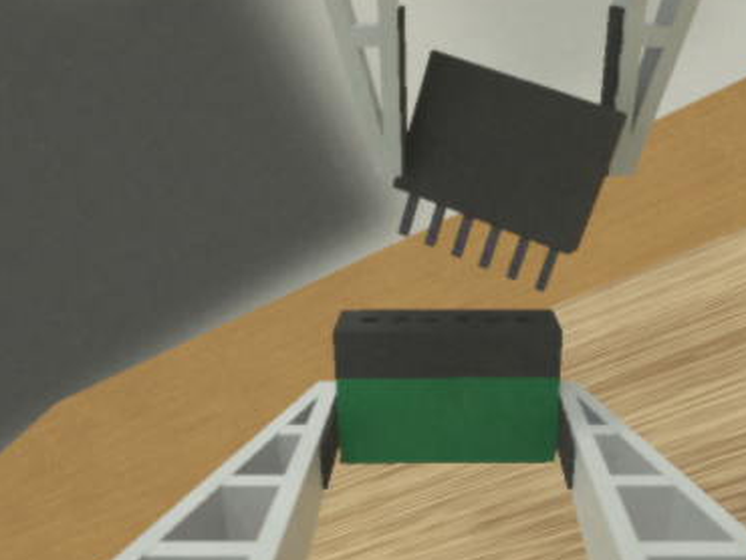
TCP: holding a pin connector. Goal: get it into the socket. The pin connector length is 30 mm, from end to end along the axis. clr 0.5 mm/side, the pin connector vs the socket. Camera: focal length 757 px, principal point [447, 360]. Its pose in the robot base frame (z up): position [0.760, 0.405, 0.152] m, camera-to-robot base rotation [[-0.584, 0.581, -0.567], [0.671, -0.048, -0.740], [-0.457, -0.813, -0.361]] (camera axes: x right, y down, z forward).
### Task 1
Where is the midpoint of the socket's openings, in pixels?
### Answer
[447, 318]
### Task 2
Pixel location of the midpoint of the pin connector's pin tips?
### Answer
[469, 261]
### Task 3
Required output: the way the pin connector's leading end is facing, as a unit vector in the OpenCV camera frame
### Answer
[-0.30, 0.89, 0.34]
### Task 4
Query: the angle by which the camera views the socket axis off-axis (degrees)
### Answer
72
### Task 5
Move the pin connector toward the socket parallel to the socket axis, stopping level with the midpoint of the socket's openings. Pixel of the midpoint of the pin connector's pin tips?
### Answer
[469, 310]
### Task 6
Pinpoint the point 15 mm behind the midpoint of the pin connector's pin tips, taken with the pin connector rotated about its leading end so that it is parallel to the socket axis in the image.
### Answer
[470, 169]
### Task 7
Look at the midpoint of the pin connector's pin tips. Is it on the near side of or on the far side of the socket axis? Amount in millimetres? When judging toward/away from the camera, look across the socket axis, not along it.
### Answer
4.5 mm to the far side
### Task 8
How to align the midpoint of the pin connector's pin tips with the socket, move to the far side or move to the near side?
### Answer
near side
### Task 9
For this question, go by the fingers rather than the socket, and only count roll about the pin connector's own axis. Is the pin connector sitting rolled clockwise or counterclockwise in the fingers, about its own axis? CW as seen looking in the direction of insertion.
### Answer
clockwise
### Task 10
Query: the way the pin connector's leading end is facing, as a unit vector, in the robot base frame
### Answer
[0.50, -0.50, -0.71]
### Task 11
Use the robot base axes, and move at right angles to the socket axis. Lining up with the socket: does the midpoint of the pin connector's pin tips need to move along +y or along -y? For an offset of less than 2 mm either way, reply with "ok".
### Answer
ok
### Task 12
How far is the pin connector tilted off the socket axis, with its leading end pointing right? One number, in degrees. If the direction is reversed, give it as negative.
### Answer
-17
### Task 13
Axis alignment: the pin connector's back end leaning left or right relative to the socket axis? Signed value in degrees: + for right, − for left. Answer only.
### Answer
17
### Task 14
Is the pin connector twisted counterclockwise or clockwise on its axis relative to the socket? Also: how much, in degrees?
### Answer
23° clockwise
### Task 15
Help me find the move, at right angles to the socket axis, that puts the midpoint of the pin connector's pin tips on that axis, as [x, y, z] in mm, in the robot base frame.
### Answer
[5.4, 0.5, 1.9]
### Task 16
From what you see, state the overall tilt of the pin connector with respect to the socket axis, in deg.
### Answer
17
